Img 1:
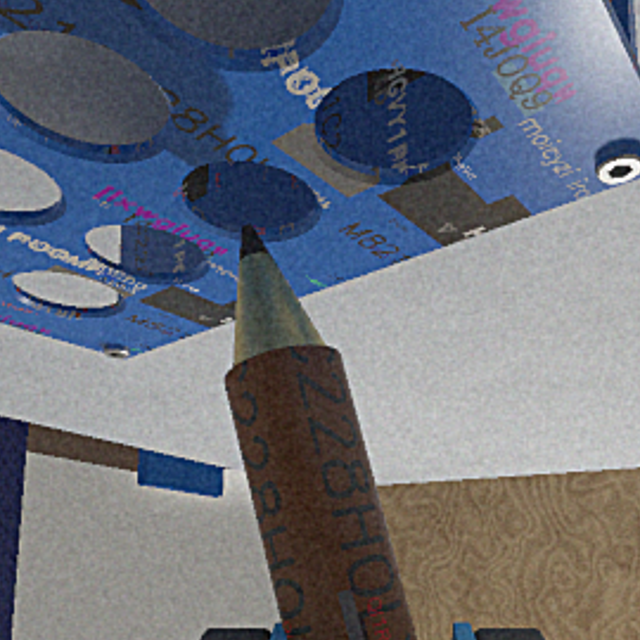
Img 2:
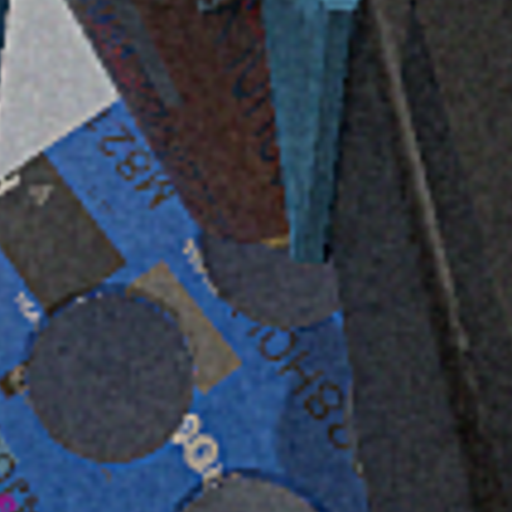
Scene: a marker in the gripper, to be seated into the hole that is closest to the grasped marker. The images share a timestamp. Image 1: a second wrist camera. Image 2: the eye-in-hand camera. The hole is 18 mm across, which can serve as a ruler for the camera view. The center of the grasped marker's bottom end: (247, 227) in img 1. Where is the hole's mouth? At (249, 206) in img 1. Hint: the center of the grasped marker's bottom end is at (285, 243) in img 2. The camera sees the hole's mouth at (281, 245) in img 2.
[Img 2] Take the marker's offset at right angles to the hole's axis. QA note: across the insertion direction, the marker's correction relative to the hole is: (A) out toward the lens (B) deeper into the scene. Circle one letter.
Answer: B

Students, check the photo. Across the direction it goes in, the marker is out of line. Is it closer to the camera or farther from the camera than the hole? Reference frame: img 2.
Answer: Closer

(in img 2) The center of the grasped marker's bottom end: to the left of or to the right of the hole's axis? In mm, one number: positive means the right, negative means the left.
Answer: +0.4
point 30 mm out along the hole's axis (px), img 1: (243, 423)
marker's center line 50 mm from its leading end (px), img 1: (341, 599)
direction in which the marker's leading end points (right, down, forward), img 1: [-0.26, -0.96, 0.14]
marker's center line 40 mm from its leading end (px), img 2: (208, 71)
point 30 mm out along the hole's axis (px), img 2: (311, 125)
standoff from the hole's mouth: 3.9 mm
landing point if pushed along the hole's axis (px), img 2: (281, 256)
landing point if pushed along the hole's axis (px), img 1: (248, 200)
